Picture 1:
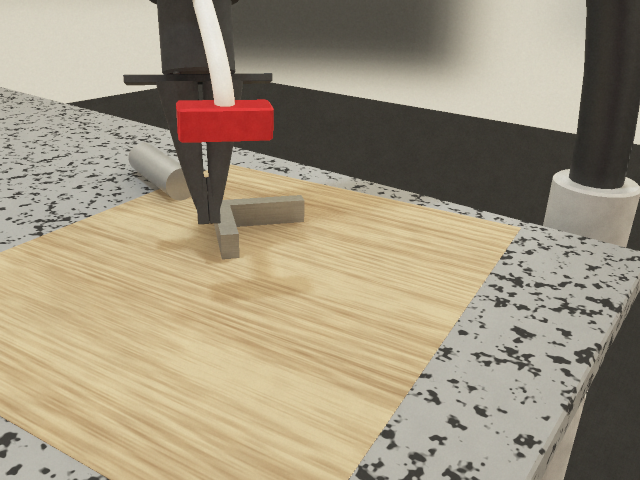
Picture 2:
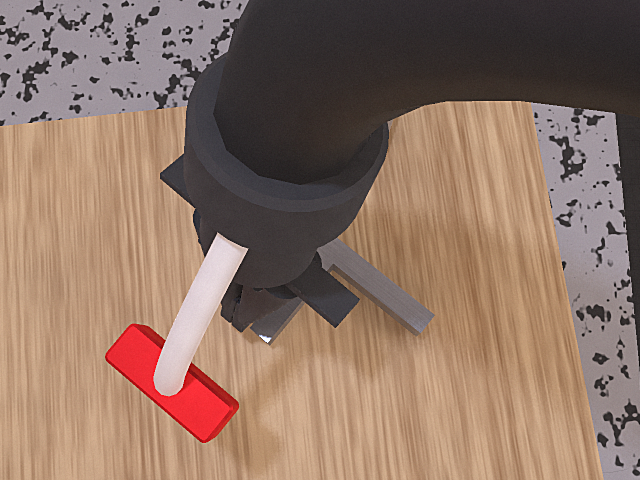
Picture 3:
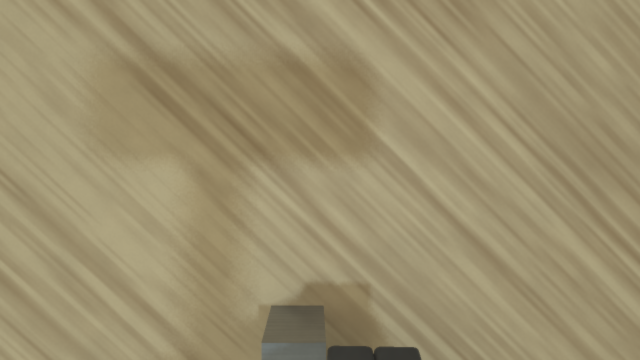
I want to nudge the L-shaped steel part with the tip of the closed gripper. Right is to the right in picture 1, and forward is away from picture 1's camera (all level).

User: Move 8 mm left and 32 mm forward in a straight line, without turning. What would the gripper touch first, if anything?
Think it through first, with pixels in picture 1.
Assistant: Path of the gripper's tip: (209, 223) to (206, 208)
Height above the table: 34 mm to 34 mm
Nothing is in the way.
Answer: Nothing
